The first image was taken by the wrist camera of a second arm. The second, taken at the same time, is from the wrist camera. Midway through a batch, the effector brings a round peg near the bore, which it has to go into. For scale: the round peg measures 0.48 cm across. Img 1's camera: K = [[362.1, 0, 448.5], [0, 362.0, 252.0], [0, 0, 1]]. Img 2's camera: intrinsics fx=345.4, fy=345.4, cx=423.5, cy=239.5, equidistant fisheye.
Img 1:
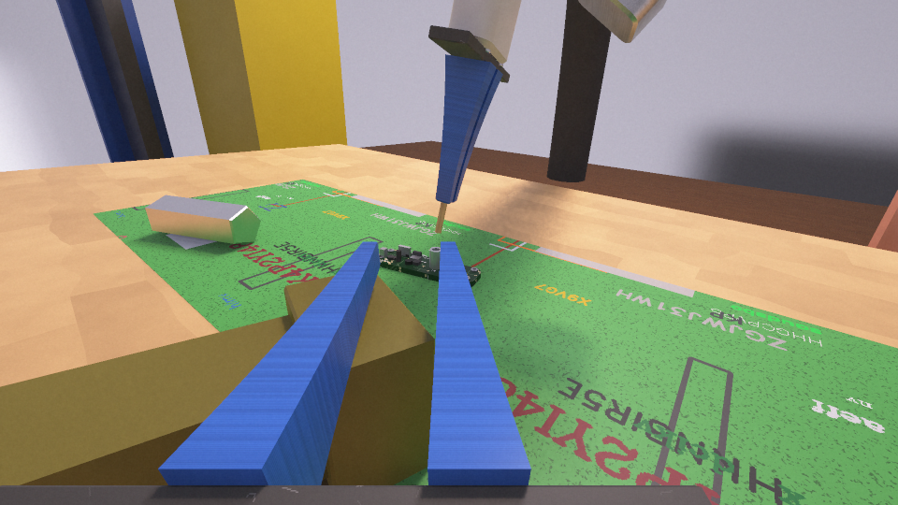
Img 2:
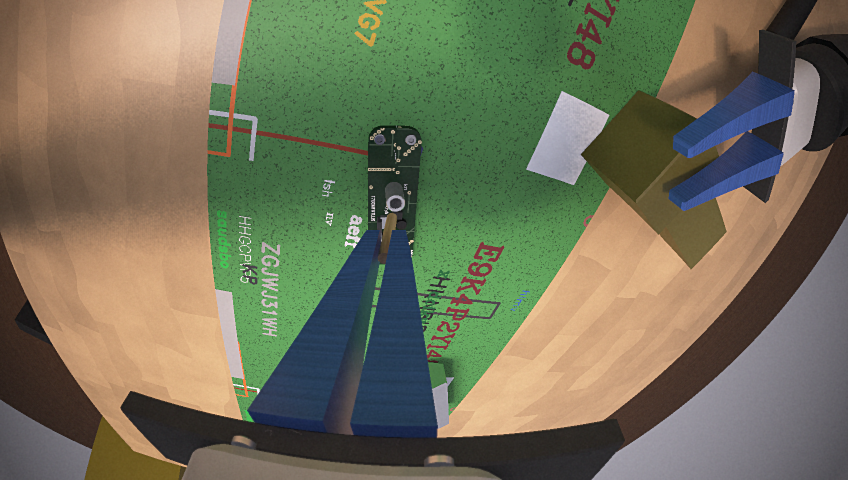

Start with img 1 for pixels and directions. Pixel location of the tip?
(437, 232)
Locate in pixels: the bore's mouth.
(435, 248)
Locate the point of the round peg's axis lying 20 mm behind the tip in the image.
(443, 205)
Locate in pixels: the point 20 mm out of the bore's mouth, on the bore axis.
(436, 223)
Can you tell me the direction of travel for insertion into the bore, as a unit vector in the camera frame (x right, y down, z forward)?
[-0.03, 0.92, 0.40]
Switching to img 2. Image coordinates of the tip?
(391, 217)
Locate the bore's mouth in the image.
(395, 204)
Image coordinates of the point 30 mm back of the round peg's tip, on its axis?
(385, 251)
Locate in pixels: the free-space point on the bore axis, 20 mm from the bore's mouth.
(399, 227)
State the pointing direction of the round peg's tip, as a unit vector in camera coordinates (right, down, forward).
[0.00, -0.48, 0.88]
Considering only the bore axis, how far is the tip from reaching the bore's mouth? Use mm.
12 mm
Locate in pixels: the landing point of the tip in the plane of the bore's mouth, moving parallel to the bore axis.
(390, 204)
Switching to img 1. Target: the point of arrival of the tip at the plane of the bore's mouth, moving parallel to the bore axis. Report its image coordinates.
(437, 247)
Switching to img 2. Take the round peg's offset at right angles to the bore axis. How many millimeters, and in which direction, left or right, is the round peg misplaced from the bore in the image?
3 mm, left
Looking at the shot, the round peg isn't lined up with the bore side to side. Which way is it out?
Left
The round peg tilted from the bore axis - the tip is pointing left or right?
right
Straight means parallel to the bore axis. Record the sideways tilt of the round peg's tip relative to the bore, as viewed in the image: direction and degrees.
Right, 7.4°
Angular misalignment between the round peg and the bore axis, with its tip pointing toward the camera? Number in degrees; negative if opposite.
-8.9
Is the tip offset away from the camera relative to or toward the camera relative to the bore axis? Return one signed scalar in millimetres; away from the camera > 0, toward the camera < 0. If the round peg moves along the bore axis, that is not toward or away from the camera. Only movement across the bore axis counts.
0
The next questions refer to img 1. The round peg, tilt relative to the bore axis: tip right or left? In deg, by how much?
left, 10.8°
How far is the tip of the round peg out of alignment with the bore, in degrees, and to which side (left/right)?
10.8 degrees, left
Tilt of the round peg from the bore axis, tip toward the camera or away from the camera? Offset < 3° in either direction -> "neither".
toward
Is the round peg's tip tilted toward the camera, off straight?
Yes.
